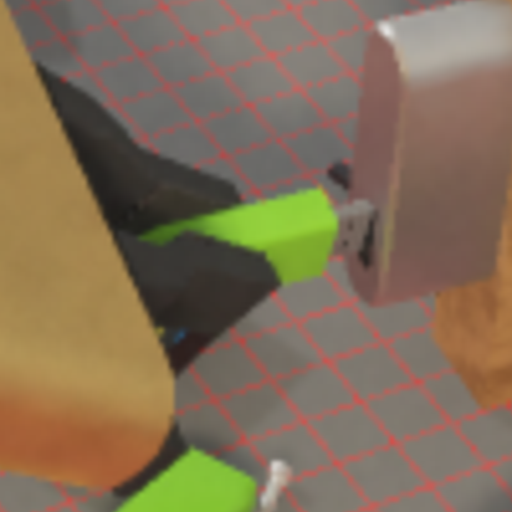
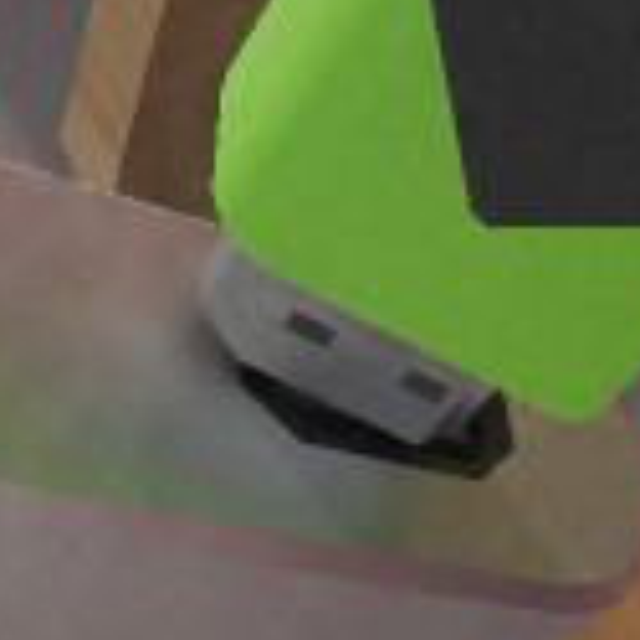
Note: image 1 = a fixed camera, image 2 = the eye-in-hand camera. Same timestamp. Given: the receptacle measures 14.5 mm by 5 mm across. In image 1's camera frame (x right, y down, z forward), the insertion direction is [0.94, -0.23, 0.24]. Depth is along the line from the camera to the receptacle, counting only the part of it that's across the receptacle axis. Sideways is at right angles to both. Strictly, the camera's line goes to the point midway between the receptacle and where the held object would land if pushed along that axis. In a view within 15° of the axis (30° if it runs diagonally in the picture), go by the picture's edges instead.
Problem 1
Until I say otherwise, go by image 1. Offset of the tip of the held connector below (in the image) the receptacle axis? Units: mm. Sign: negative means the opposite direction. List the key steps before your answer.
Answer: Tip at (362, 221), receptacle at (365, 232)
Gap along the axis ≈ 1.1 mm
Pushed straight in, it lands at (367, 220)
Its miss has a component of 10.9 px up in the image
Scale that way ≈ 4.96 px/mm
Offset = 10.9 / 4.96 = 2.2 mm
Answer: -2.2

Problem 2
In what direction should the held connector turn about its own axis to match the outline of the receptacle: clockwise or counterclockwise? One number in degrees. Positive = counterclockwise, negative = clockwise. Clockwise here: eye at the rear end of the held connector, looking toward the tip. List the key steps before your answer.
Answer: Across its tip, its midline runs from (358, 212) to (367, 230)
Matched to the receptacle, that would run from (357, 214) to (367, 228)
So it's rolled about 14° clockwise
Answer: +14

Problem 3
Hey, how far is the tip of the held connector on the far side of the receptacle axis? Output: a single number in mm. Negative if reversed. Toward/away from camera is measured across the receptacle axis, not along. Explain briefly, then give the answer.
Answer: Image 1: tip at (362, 221), receptacle at (365, 232)
Image 2: tip at (331, 368), receptacle at (382, 402)
Let g be the gap along the axis, d the offset away from image 1's camera, and s the offset downward in image 1
s ≈ -2.2 mm
In image 1 it looks 0.0 mm out along the axis: 0.93 g + 0.37 d = 0.0
In image 2 it looks -2.8 mm across the axis (right is positive): 1.0 d + 0.04 s = -2.8
Solving: g = 1.1 mm, d = -2.7 mm
Answer: -2.7
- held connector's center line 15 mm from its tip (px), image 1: (294, 238)
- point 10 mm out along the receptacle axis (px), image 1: (320, 243)
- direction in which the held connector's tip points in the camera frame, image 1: [0.94, -0.23, 0.24]
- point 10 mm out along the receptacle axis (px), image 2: (482, 288)
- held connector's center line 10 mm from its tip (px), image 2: (430, 247)
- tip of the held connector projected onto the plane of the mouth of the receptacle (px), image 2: (320, 381)
